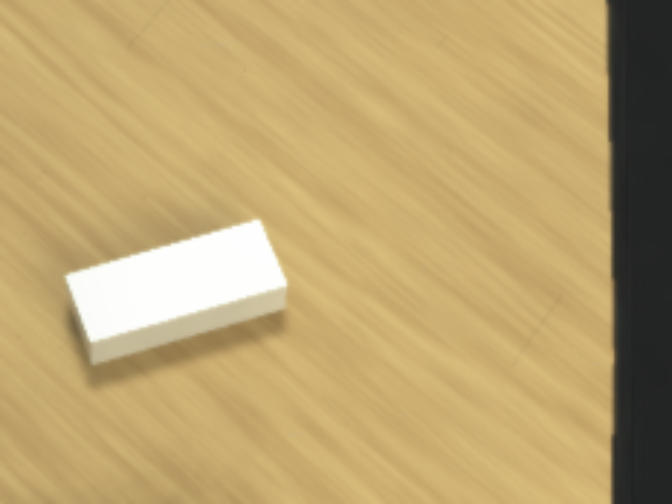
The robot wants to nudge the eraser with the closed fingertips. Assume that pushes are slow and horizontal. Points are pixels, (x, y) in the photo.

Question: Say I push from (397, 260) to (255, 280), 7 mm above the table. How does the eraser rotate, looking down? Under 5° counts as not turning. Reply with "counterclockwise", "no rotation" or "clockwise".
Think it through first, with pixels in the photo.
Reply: In the photo, it goes mostly left.
The center of mass is at (176, 292).
The push's line passes through the center of mass.
Pushing left, through the center of mass, slides it with almost no turn.
Answer: no rotation
